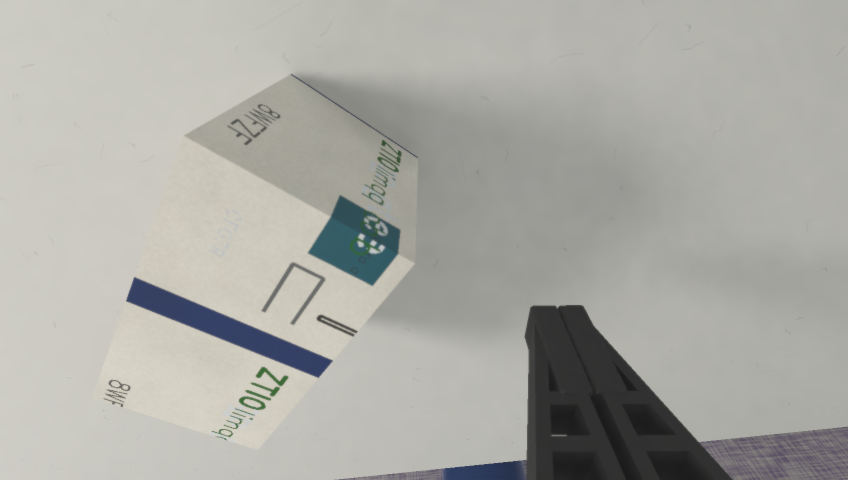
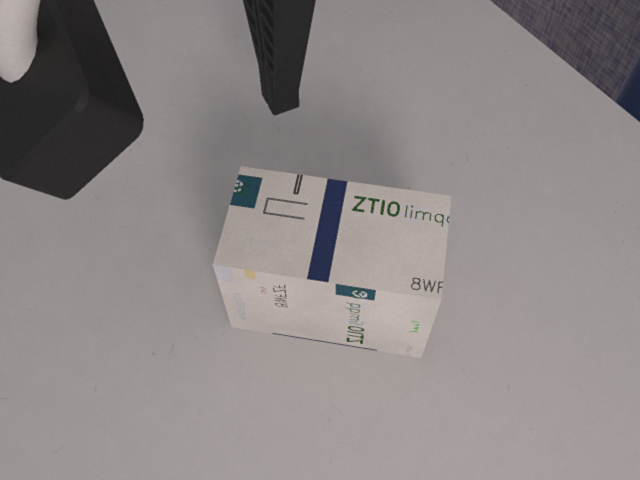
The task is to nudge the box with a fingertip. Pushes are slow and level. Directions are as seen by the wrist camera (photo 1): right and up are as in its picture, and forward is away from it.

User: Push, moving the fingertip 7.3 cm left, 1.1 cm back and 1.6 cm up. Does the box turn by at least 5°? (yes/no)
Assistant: yes
